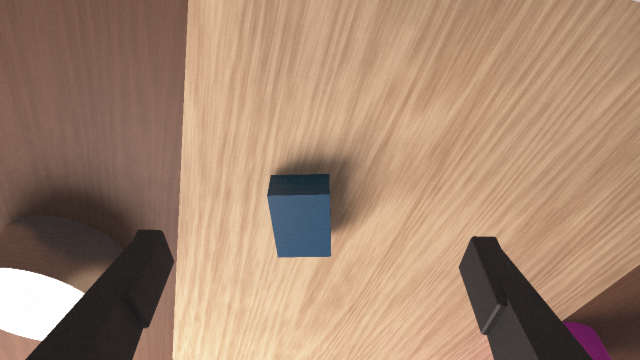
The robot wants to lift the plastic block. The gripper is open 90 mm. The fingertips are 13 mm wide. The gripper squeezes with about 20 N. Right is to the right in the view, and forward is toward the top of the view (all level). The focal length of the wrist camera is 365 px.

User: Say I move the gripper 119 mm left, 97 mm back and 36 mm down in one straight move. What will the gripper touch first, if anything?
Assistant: The steel cylinder

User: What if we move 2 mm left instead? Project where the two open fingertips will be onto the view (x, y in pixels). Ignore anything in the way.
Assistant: (161, 245) and (456, 251)

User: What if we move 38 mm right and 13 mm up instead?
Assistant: (289, 283) and (612, 289)
